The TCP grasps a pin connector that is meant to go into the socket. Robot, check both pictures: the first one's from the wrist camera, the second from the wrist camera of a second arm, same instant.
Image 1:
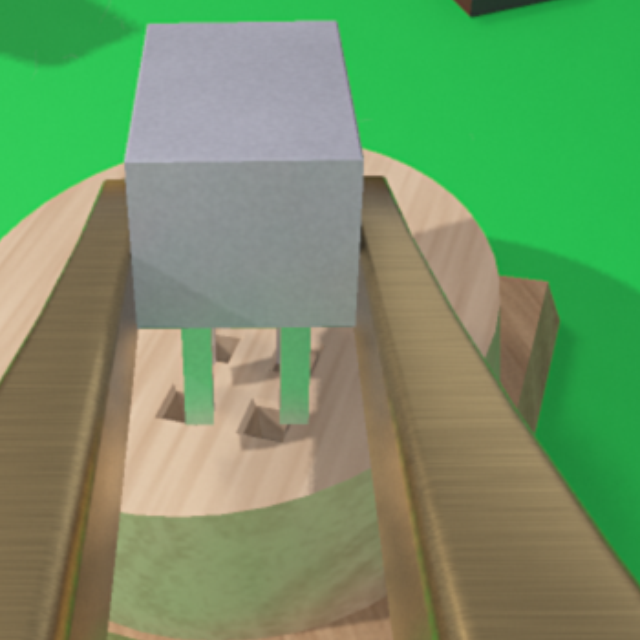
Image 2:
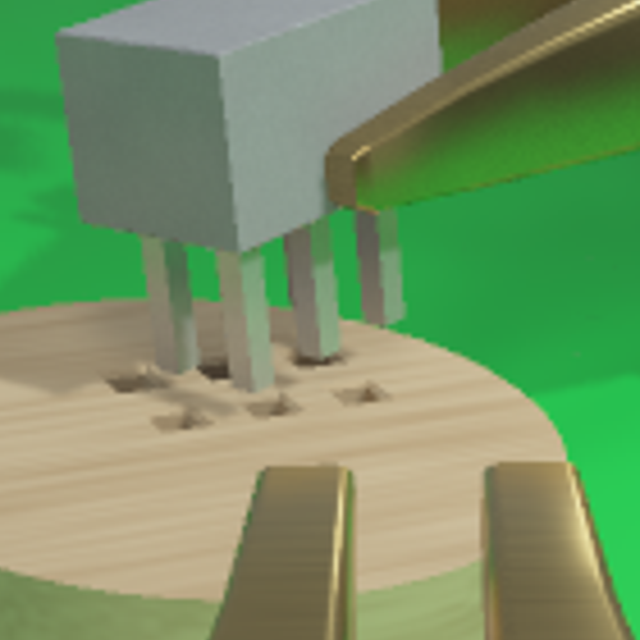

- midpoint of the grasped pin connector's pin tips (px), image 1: [246, 356]
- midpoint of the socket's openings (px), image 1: [255, 350]
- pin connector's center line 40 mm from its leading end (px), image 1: [243, 92]
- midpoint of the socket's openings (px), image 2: [245, 385]
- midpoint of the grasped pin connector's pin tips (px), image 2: [282, 343]
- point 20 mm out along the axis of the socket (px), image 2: [255, 227]
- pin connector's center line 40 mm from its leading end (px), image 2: [248, 13]
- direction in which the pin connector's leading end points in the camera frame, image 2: [0.08, 0.89, 0.44]
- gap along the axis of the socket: 4 mm
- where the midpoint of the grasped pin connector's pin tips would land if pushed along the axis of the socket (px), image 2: [280, 376]
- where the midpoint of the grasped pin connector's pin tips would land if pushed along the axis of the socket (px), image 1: [250, 378]

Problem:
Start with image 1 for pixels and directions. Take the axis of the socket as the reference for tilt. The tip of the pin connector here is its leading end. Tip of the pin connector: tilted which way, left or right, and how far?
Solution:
8.0° to the left

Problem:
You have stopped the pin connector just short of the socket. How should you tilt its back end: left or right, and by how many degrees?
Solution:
Left, 8.0°

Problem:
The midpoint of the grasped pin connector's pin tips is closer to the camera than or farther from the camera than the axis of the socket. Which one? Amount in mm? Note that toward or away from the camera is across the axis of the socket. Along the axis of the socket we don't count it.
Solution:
closer, 5 mm

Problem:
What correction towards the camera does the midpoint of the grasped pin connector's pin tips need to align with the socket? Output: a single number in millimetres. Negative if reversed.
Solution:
-5

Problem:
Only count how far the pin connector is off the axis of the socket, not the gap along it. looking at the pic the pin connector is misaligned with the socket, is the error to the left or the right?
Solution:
to the left

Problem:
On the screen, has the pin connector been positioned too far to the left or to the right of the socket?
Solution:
It has been positioned too far to the left.

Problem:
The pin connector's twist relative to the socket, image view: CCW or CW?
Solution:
CCW

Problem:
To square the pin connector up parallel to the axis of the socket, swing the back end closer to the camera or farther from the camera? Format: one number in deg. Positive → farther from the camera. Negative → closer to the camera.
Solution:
-4.4
